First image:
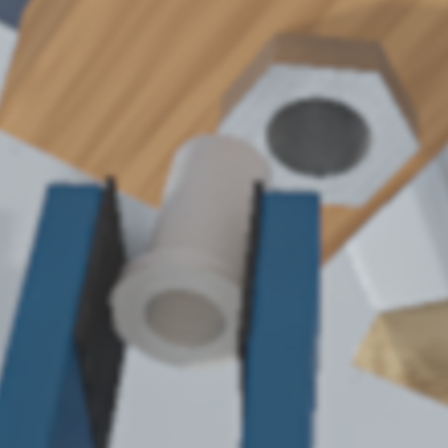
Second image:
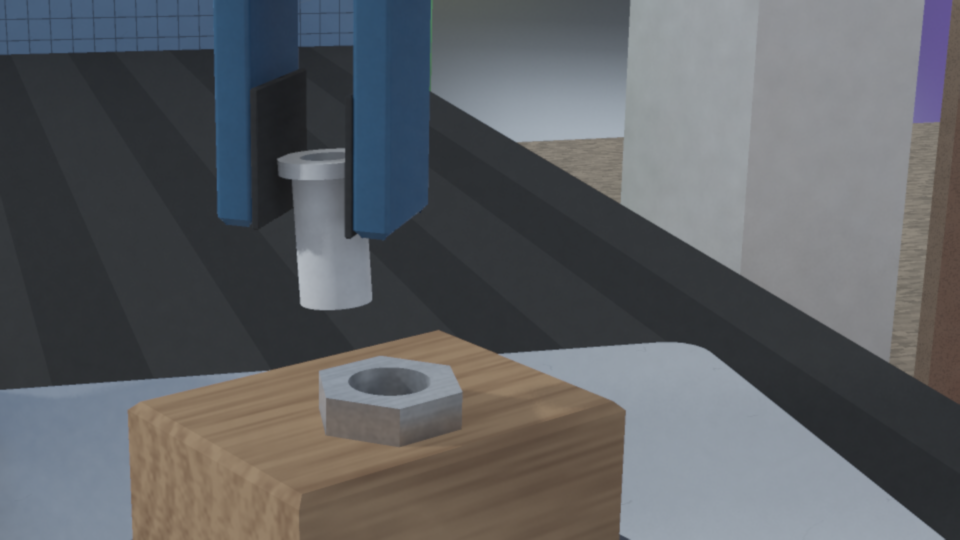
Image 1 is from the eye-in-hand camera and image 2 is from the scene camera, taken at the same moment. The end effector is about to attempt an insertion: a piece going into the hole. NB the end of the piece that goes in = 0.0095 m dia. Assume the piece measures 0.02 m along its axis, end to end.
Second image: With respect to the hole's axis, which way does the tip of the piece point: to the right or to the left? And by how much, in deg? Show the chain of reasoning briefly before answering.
Tip at (336, 301)
10 mm back along its center line: (331, 227)
If it were straight, that would be at (336, 228)
The difference has a component of 4.9 px to the left
At about 7.61 px/mm, that's 4.9 / 7.61 = 0.6 mm
Its tail end leans asin(0.6 / 10) = 3° that way, so its tip points to the right
So: right, 3 deg
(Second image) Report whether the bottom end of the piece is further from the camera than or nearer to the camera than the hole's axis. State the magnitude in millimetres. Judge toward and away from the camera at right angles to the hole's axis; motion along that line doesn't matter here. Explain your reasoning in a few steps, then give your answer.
The second image: tip at (336, 301), hole at (389, 381)
The first image: tip at (223, 172), hole at (318, 138)
Let g be the gap along the axis, d the offset away from the second image's camera, and s the offset to the right in the second image
s ≈ -7.1 mm
In the second image it looks 10.7 mm out along the axis: 0.94 g + 0.34 d + 0.01 s = 10.7
In the first image it looks 3.9 mm out along the axis: 0.66 g - 0.7 d - 0.28 s = 3.9
Solving: g = 9.3 mm, d = 6.0 mm
So: further, 6.0 mm
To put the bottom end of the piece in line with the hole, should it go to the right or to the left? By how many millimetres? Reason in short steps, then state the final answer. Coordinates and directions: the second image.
Tip at (336, 301), hole at (389, 381)
Gap along the axis ≈ 9.2 mm
Pushed straight in, it lands at (336, 366)
Its miss has a component of 53.2 px to the left
Scale that way ≈ 7.51 px/mm
Offset = 53.2 / 7.51 = 7.1 mm
So: right, 7.1 mm
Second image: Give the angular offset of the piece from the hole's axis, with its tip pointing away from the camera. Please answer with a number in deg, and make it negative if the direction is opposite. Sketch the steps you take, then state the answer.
Tip at (336, 301)
10 mm back along its center line: (331, 227)
If it were straight, that would be at (336, 228)
The difference has a component of 1.2 px further from the camera
At about 1.95 px/mm, that's 1.2 / 1.95 = 0.6 mm
Its tail end leans asin(0.6 / 10) = 3° that way, so its tip points nearer to the camera
So: -3
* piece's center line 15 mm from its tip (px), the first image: (194, 282)
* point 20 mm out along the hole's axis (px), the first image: (309, 282)
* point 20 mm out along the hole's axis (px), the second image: (390, 235)
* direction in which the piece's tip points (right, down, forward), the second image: [0.04, 0.97, 0.23]
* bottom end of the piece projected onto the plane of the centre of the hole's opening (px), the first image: (231, 110)
